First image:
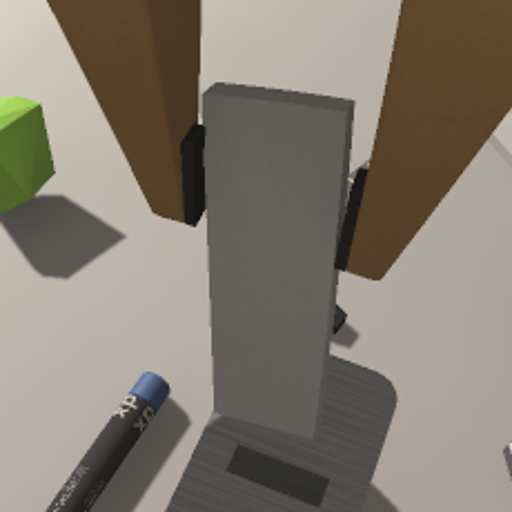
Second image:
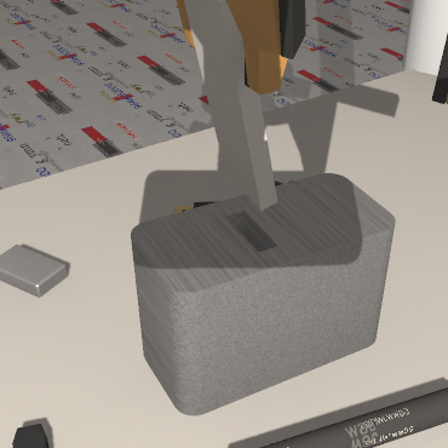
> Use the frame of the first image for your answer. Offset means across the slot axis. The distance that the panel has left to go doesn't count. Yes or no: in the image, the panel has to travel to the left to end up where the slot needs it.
No
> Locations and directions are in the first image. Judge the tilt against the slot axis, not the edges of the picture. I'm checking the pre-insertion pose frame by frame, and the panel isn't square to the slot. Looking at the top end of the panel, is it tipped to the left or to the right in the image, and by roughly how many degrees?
To the left, about 5°
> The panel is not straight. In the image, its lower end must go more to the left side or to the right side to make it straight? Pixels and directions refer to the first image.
left
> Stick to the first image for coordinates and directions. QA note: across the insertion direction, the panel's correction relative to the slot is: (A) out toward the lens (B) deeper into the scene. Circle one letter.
A
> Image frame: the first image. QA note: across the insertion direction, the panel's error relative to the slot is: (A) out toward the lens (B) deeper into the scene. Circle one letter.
B
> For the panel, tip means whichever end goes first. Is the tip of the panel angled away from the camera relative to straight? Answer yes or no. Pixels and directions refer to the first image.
no
